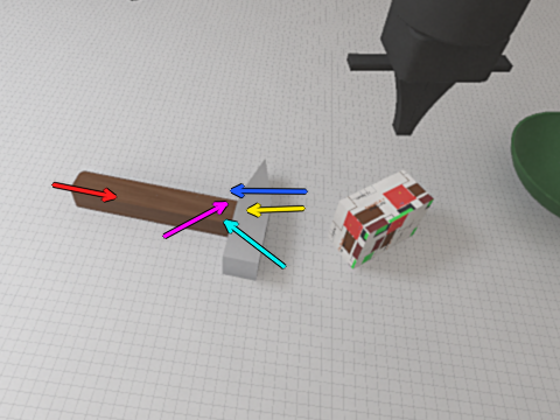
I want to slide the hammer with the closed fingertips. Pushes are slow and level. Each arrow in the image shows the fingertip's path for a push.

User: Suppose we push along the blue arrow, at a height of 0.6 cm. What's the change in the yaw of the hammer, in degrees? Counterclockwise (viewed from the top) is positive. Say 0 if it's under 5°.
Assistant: 35
